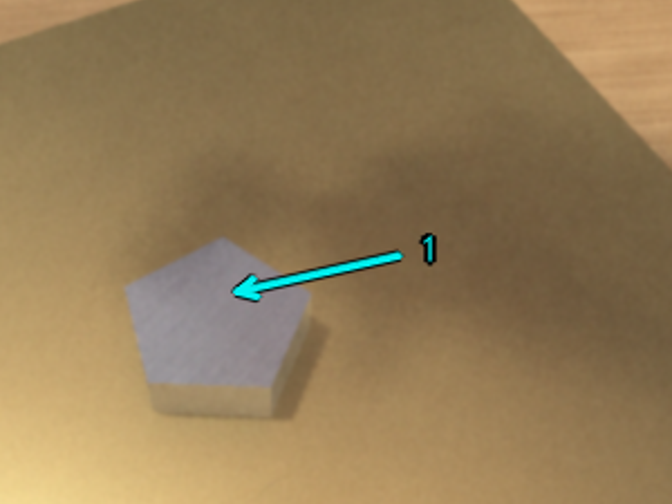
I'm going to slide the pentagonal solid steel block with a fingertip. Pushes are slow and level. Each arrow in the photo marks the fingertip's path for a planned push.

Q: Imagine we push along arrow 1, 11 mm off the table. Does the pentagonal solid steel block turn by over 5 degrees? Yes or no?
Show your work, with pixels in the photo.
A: The push goes from (398, 255) to (237, 291).
In the photo, it goes mostly left.
The center of mass is at (217, 331). Projected to the push's height, it's at (216, 325).
The push's line passes above the center of mass.
Pushing left, above the center of mass, turns it counterclockwise.
Answer: Yes
